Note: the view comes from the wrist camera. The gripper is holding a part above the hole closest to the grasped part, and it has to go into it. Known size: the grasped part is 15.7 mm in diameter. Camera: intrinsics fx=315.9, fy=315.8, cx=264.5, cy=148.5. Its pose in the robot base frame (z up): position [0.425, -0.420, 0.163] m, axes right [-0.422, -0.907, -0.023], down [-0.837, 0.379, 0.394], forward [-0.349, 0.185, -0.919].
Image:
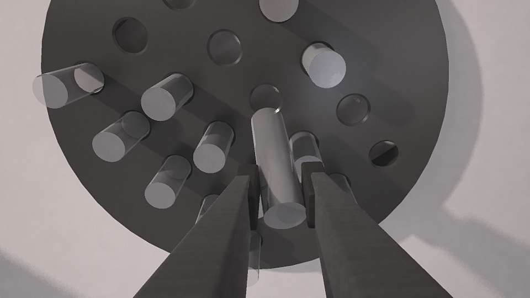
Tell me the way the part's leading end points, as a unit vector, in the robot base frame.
[0.35, -0.01, -0.94]

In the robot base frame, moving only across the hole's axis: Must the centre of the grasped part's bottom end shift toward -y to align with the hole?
yes

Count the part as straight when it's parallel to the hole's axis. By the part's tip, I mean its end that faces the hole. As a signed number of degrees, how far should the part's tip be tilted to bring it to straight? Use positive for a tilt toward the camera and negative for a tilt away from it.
-18°

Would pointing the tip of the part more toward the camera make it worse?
Yes

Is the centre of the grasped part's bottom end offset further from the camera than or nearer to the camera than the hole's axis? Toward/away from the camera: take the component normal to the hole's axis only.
further

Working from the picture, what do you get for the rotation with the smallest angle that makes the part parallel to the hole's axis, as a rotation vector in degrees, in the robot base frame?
[1, 20, 0]

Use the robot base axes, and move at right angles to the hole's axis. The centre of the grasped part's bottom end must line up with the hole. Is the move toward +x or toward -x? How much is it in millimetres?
+x, 4 mm

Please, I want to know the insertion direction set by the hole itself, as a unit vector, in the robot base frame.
[0.00, 0.00, -1.00]

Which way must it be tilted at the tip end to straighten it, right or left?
right

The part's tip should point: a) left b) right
b
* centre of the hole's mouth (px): [266, 99]
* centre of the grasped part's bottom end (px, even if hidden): [266, 119]
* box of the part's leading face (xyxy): [252, 107, 281, 131]
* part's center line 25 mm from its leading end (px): [273, 154]
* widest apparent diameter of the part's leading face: 29 px
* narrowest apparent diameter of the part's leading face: 23 px
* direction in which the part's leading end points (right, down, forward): [-0.11, -0.66, 0.74]

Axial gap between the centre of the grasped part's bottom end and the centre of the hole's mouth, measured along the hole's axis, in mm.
Hard to tell when looking along the axis: probably 11 to 29 mm. A side view would settle it.
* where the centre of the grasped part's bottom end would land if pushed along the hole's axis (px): [267, 107]
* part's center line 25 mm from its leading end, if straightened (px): [265, 138]
